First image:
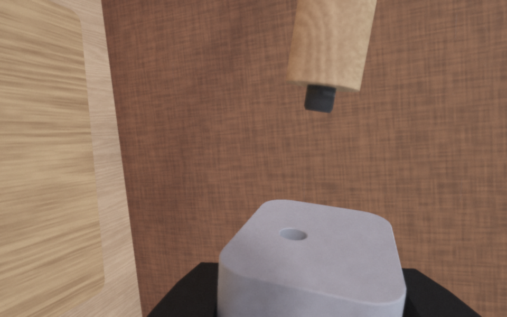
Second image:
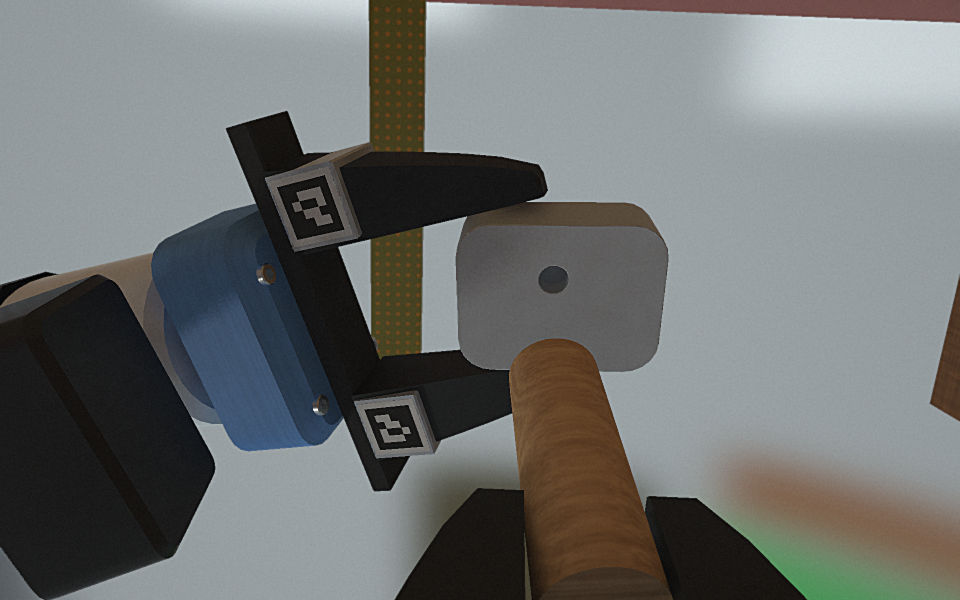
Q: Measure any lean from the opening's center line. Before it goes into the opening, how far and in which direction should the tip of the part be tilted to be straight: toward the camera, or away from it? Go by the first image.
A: 4.2° away from the camera
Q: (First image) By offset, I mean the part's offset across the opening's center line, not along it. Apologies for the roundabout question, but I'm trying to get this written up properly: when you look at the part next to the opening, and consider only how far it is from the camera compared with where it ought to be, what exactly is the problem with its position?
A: It's too close to the camera
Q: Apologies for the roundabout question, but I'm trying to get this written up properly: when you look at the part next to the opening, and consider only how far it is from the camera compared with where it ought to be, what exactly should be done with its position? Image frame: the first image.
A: Move it farther from the camera
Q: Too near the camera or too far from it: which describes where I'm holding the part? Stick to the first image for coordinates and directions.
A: Too near the camera.
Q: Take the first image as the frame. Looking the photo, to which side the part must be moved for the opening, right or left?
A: Left
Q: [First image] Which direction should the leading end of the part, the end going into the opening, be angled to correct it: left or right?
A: right
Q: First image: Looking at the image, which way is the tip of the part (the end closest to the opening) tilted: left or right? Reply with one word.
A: left
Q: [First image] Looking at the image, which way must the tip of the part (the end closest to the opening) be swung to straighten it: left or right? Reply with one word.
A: right
